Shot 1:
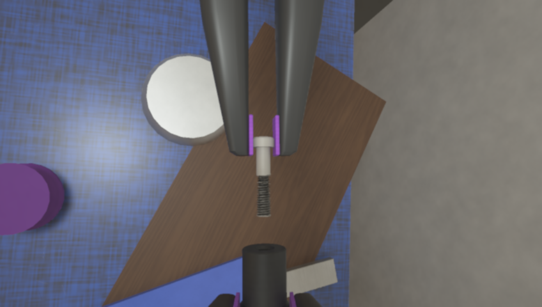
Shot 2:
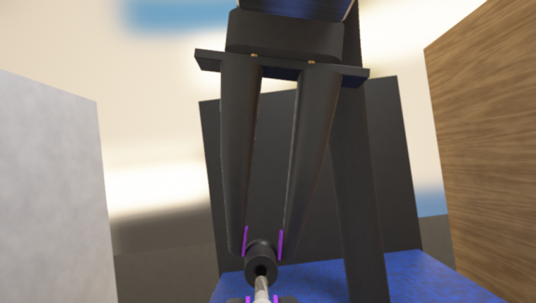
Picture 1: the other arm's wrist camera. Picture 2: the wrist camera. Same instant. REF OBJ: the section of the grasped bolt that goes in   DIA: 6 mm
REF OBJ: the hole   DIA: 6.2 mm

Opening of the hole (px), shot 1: [264, 247]
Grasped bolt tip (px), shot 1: [263, 216]
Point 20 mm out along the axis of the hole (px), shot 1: [263, 198]
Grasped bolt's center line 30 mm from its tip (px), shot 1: [263, 142]
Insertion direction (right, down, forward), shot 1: [0.01, 1.00, -0.08]
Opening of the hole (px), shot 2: [261, 272]
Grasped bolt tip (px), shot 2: [261, 281]
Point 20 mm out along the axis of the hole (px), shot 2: [261, 288]
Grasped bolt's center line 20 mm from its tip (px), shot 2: [261, 301]
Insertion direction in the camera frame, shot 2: [-0.03, 0.04, 1.00]
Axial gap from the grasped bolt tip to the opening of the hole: 13 mm
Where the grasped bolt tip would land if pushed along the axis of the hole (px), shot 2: [261, 272]
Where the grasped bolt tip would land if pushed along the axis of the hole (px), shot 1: [264, 247]
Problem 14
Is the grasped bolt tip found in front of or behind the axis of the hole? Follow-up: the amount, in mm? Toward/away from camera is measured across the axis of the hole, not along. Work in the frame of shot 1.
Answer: 0 mm
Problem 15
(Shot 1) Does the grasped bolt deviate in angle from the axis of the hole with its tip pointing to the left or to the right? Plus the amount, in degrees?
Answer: 0°
